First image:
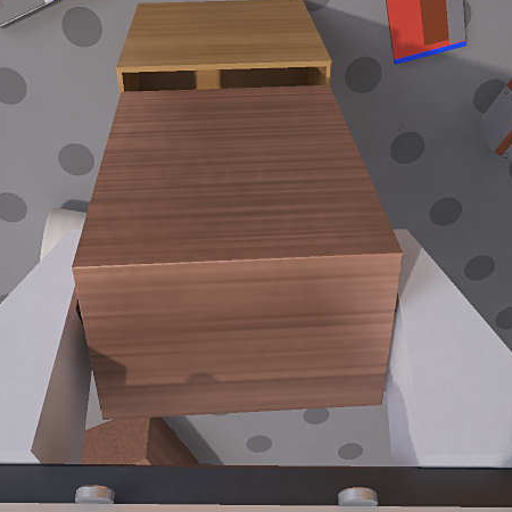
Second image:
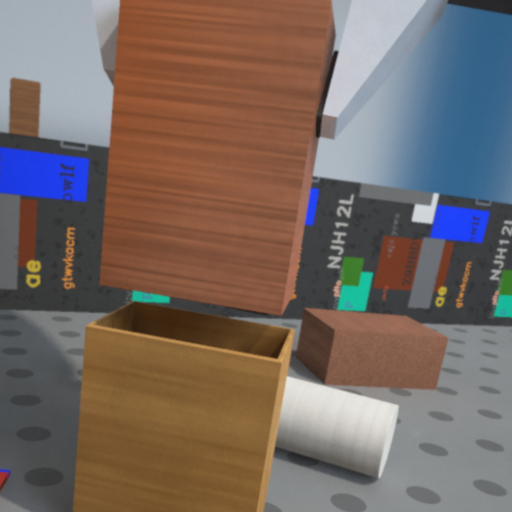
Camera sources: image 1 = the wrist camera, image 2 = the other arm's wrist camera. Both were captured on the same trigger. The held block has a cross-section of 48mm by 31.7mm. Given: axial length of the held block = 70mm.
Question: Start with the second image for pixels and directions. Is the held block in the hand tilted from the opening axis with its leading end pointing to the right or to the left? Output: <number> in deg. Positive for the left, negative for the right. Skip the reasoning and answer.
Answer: 0

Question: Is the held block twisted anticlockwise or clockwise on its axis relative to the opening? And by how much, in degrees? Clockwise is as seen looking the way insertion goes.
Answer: 0 degrees

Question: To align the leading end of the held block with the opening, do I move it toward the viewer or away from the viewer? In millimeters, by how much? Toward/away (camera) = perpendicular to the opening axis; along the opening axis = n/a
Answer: 0 mm
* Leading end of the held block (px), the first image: [228, 151]
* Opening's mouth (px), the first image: [227, 133]
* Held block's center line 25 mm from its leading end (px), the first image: [231, 201]
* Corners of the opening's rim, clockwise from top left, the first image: [121, 72], [326, 66], [320, 188], [137, 195]
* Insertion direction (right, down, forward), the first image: [-0.06, -0.57, 0.82]
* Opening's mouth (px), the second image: [198, 327]
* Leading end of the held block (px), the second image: [202, 290]
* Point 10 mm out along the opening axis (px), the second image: [202, 292]
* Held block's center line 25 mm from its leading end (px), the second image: [213, 198]
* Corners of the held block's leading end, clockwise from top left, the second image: [99, 284], [139, 269], [293, 294], [281, 316]
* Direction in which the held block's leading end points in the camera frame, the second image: [-0.13, 0.95, 0.28]
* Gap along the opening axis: 11 mm
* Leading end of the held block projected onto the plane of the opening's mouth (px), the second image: [198, 327]
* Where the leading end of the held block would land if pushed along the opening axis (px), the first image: [227, 133]

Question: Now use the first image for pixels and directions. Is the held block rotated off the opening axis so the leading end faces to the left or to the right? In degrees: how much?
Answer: 0 degrees
